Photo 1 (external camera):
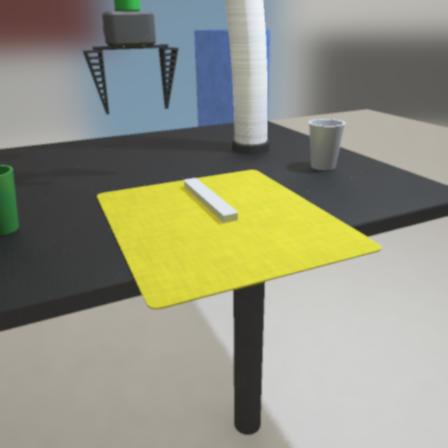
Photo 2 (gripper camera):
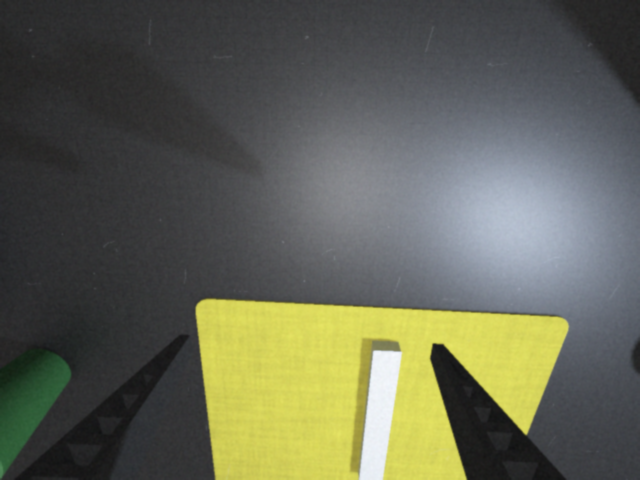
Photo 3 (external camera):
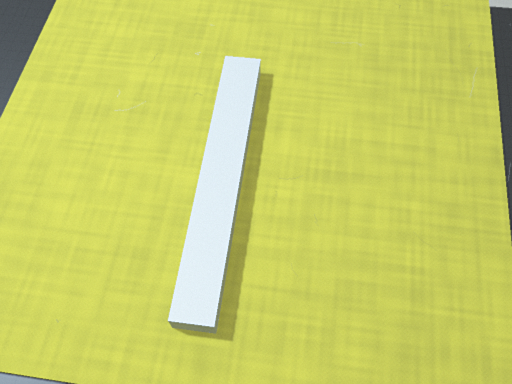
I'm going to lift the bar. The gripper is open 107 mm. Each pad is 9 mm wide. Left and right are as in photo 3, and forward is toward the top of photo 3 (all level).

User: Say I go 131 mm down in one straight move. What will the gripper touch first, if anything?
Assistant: The table
